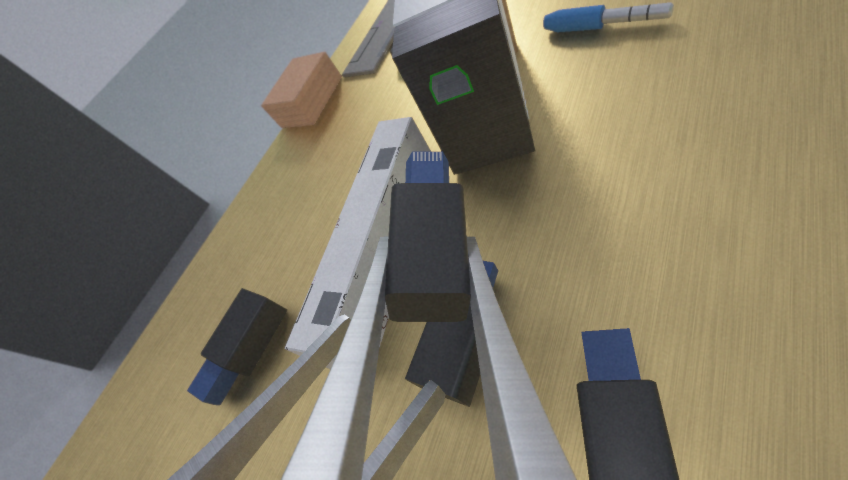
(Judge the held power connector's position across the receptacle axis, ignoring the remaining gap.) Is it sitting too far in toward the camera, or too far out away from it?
Too far in toward the camera

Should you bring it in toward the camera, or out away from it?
Out away from it

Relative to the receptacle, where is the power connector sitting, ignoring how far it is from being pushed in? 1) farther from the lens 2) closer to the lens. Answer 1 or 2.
2

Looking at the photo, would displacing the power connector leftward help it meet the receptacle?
No

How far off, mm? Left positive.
8.1 mm

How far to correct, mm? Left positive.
-8.1 mm

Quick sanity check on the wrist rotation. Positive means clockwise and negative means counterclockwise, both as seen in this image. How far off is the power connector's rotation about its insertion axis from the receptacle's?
23°

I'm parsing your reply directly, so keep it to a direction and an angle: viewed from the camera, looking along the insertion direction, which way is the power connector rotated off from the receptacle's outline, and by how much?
clockwise 23°
